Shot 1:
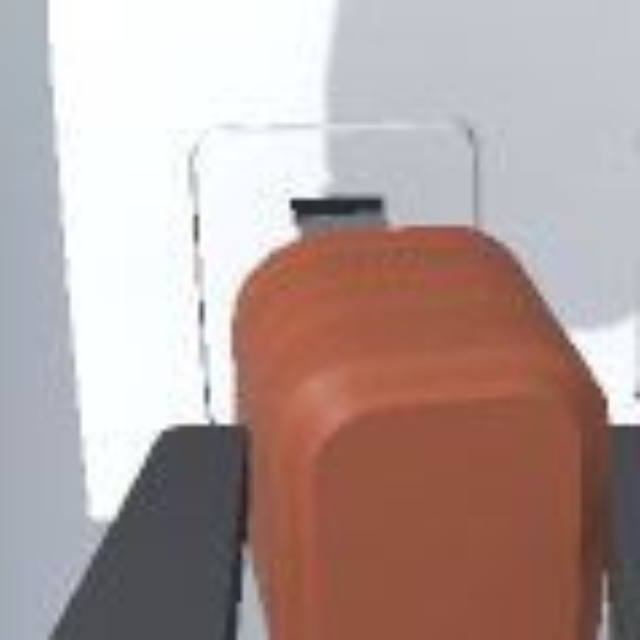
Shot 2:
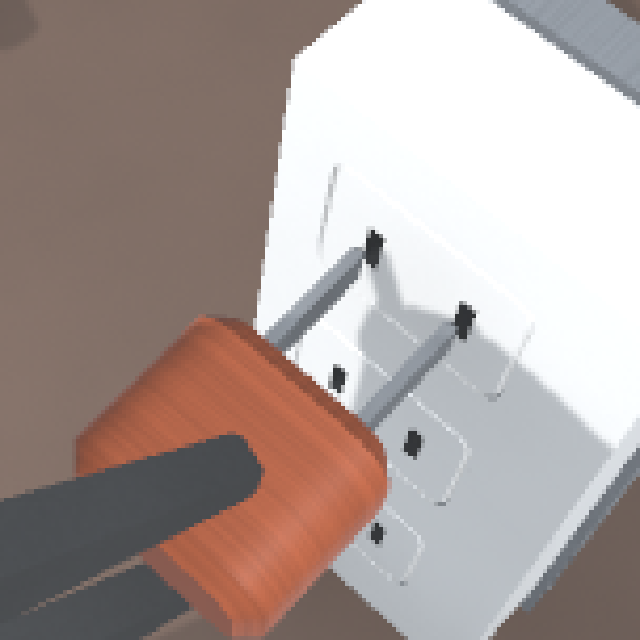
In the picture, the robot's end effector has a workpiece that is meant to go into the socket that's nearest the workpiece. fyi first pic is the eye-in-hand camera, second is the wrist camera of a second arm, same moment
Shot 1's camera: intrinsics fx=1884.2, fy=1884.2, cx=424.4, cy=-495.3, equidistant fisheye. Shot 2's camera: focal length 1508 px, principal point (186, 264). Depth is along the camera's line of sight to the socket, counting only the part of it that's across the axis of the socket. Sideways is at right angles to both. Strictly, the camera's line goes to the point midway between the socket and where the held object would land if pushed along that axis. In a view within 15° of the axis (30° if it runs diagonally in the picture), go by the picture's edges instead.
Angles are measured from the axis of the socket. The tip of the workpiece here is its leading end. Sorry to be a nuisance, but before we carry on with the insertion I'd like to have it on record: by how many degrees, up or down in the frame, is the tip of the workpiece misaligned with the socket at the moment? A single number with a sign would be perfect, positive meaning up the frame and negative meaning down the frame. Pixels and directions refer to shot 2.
+2°
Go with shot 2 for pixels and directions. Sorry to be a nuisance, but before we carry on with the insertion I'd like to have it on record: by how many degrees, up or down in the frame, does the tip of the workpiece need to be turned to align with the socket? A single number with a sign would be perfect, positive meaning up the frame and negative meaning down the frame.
-2°
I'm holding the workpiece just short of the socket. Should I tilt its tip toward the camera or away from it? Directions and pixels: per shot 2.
Away from the camera.
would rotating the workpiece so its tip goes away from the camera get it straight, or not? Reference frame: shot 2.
yes
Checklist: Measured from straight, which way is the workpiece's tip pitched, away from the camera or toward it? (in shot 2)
The tip is pitched 6° toward the camera.
